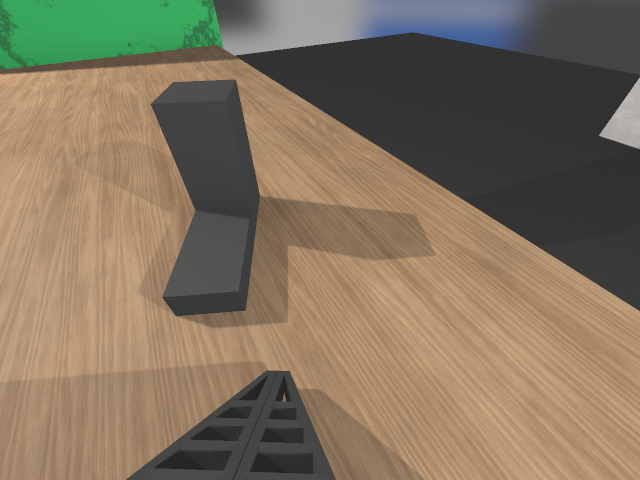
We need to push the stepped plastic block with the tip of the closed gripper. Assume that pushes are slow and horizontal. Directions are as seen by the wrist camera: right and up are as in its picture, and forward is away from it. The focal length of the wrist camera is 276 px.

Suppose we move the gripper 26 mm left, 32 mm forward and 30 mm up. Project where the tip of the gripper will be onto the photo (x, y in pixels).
[235, 284]

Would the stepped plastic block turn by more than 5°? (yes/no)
no

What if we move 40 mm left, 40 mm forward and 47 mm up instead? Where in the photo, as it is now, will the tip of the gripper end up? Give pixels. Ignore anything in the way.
[213, 250]

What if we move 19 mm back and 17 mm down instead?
[268, 465]
